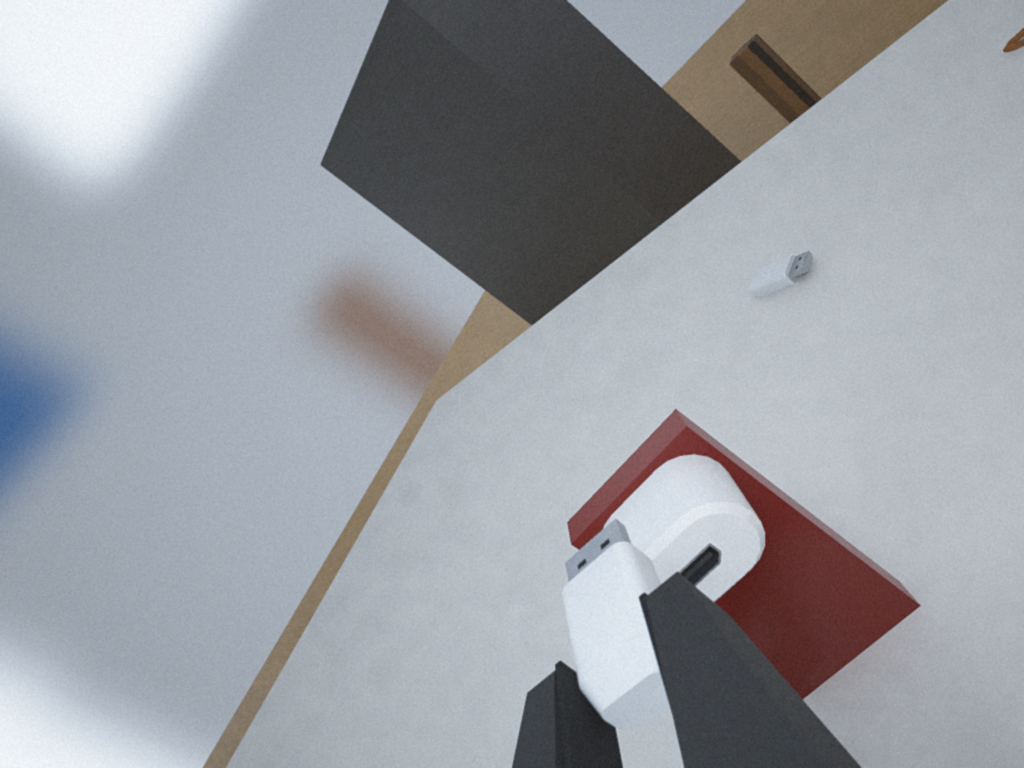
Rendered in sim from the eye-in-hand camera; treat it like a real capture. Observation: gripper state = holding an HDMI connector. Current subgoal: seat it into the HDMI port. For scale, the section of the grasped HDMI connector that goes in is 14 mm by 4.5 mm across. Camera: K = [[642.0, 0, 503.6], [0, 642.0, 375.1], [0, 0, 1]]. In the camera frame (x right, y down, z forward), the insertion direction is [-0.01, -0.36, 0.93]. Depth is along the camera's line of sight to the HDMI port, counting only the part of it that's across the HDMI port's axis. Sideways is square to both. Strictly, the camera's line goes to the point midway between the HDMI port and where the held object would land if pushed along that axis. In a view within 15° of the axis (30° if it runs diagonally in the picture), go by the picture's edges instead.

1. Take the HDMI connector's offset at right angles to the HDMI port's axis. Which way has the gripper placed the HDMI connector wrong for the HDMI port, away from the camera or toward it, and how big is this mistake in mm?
Toward the camera, 26.1 mm.

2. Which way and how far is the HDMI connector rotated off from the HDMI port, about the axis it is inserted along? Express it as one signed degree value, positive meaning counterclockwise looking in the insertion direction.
-5°

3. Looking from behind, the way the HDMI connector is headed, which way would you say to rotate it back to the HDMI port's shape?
Counterclockwise.

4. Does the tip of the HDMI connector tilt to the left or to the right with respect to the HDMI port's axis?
Left

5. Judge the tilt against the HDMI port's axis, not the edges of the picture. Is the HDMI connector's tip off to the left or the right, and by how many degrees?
The left, 2°

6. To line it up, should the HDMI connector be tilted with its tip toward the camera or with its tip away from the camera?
Tilt it 3° with its tip away from the camera.

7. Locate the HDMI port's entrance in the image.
(695, 571)

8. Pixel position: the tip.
(597, 546)

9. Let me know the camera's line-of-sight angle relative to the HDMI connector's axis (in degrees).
40

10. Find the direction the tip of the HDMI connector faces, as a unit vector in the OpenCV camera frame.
[-0.05, -0.39, 0.92]

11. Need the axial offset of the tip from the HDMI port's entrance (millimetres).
15.2

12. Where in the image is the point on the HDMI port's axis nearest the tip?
(716, 618)

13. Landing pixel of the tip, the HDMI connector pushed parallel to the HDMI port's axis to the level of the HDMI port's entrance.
(587, 503)

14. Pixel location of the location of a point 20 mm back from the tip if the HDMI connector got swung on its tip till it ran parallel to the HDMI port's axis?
(614, 618)
